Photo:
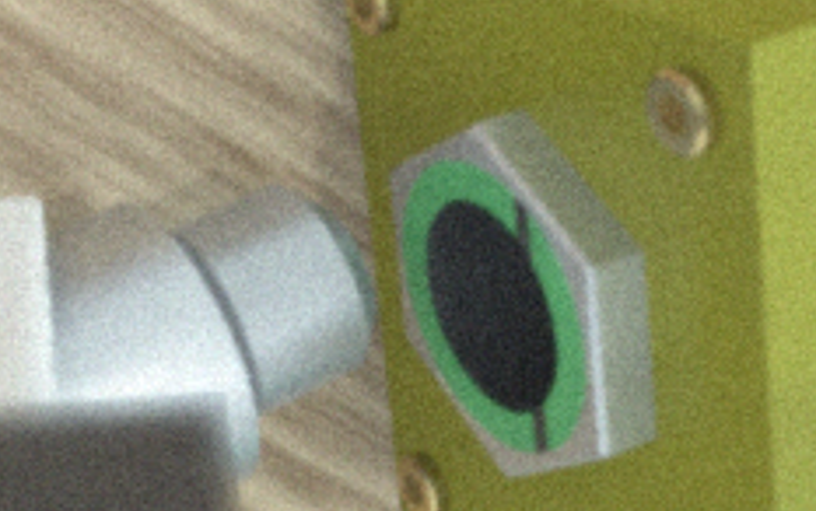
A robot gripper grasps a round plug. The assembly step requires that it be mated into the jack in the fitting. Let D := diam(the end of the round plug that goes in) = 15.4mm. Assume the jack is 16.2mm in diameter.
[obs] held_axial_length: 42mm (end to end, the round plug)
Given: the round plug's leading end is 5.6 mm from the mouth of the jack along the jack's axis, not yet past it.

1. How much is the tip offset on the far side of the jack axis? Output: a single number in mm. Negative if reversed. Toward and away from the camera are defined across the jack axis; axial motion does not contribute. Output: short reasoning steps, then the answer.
Tip at [335, 264], jack at [488, 306]
Gap along the axis ≈ 5.6 mm
Pushed straight in, it lands at [396, 244]
Its miss has a component of 65.1 px further from the camera
Scale that way ≈ 6.47 px/mm
Offset = 65.1 / 6.47 = 10.1 mm
So: 10.1
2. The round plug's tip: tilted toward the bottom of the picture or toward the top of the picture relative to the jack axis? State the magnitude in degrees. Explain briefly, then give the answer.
Tip at [335, 264]
20 mm back along its center line: [110, 373]
If it were straight, that would be at [104, 341]
The difference has a component of 31.2 px toward the bottom of the picture
At about 13.8 px/mm, that's 31.2 / 13.8 = 2.3 mm
Its rear end leans asin(2.3 / 20) = 7° that way, so its tip points toward the top of the picture
So: Up, 7°
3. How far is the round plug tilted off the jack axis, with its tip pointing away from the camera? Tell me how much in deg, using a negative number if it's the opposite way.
-4
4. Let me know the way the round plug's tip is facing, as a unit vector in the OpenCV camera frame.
[0.87, -0.35, 0.34]
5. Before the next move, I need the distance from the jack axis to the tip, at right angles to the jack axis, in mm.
12.0 mm
